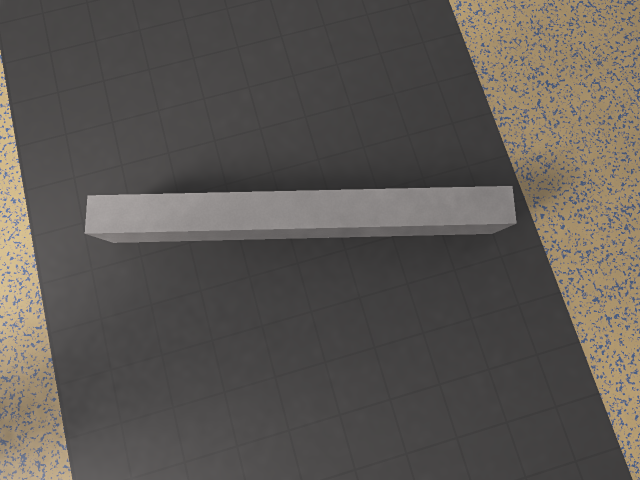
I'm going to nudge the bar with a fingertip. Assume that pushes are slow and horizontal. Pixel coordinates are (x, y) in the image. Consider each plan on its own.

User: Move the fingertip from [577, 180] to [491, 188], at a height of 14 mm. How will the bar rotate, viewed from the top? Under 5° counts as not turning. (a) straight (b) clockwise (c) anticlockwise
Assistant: a

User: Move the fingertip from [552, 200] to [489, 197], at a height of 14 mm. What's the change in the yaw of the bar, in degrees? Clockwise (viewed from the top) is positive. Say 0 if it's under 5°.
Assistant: 0

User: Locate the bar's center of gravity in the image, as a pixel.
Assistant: [302, 215]
